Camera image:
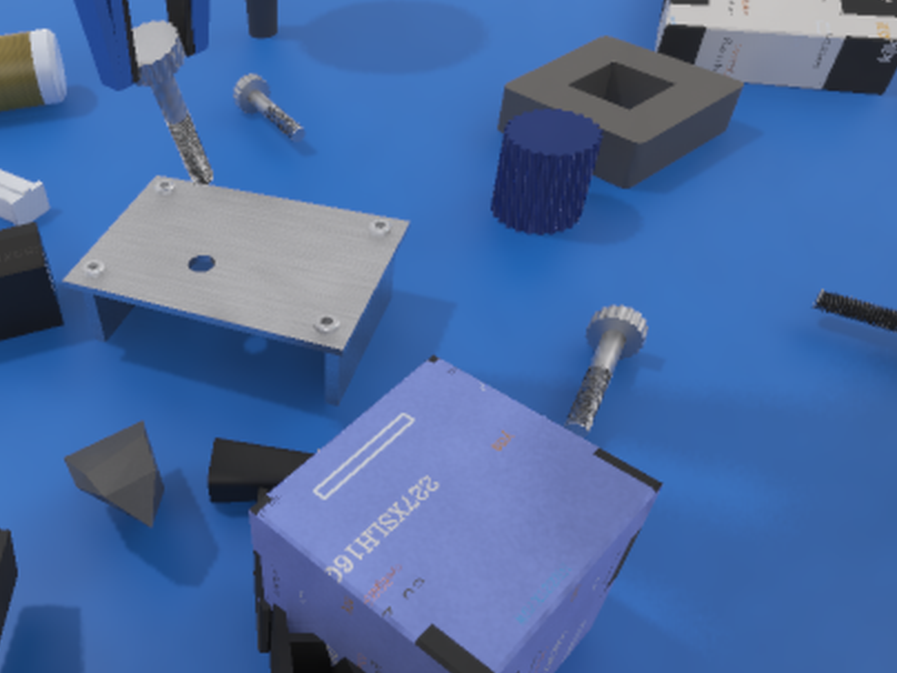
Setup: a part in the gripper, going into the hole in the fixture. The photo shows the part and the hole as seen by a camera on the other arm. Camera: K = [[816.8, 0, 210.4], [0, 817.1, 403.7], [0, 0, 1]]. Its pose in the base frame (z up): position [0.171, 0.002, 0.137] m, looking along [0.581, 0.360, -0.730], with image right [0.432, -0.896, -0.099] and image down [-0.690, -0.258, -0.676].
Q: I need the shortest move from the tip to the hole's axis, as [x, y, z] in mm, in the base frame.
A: [-3.1, 1.2, 0.0]

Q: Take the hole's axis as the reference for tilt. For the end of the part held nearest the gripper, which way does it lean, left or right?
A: left

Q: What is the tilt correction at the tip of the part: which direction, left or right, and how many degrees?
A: Left, 12°

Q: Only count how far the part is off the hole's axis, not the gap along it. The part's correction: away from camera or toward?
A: Toward the camera.

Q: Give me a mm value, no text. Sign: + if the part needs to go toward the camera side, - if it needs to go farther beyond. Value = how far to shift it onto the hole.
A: 2.1

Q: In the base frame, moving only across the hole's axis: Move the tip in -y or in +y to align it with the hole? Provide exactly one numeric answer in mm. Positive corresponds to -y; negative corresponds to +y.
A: -1.2

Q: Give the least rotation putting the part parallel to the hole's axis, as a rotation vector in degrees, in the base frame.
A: [4, 17, 0]

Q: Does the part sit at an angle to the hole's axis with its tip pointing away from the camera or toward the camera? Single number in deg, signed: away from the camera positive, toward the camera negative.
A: +12

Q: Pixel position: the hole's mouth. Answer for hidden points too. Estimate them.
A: x=201, y=263

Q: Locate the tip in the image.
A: x=203, y=178

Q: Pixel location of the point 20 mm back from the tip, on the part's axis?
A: x=172, y=106

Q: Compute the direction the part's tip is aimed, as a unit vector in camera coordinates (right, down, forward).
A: [0.28, 0.47, 0.84]

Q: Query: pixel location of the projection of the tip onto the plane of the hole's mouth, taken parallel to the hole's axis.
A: x=212, y=256

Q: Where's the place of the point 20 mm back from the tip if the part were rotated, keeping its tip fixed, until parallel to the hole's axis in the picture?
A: x=192, y=89
